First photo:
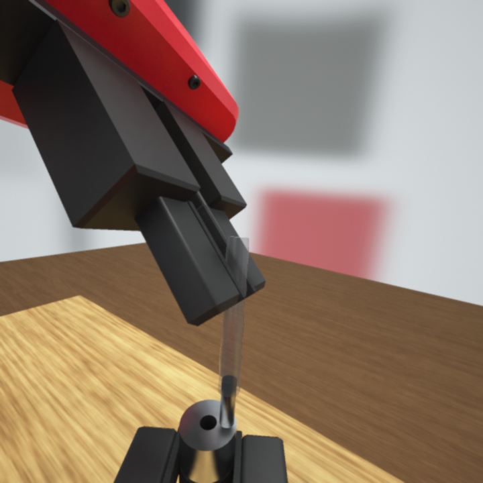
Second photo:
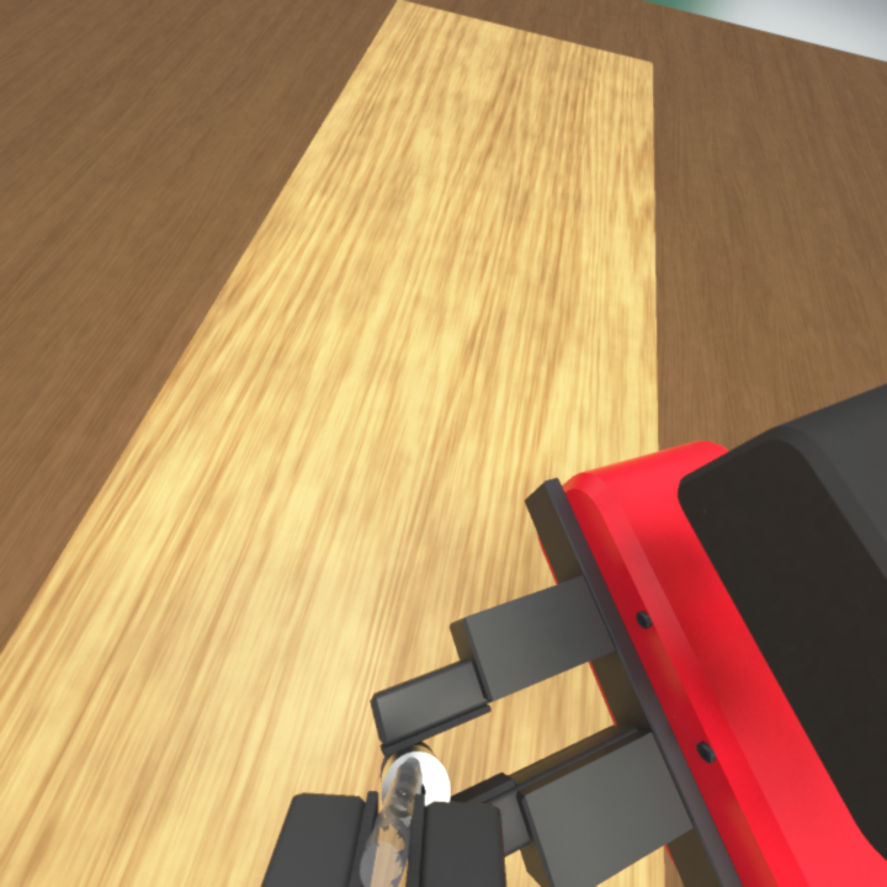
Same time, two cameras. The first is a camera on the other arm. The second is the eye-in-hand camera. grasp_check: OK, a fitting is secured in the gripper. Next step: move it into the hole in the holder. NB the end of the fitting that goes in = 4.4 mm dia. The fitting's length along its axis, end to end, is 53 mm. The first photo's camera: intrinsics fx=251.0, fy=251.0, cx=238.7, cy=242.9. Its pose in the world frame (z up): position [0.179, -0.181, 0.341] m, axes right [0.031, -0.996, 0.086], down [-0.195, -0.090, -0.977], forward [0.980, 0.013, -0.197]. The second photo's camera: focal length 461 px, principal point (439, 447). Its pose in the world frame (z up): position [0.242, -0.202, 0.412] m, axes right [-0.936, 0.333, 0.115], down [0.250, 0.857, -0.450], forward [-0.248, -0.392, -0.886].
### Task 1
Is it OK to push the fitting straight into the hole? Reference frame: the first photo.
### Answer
No. Swing the fitting's back end 9° toward the camera, pivoting on its tip. Shift the fitting 5 mm left and 1 mm away from the camera. Then guide it straight in.
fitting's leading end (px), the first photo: (226, 422)
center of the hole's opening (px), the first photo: (208, 422)
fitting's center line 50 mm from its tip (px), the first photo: (237, 248)
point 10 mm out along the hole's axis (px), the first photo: (209, 392)
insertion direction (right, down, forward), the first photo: [-0.05, 0.98, 0.20]
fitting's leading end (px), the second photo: (412, 767)
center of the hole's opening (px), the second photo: (415, 792)
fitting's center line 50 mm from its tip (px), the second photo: (384, 858)
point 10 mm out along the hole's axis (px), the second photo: (419, 804)
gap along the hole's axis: 1 mm
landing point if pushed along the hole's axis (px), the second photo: (411, 766)
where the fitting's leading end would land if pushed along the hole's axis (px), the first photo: (226, 425)
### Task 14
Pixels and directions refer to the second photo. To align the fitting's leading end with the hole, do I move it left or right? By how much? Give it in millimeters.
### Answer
right, 1 mm
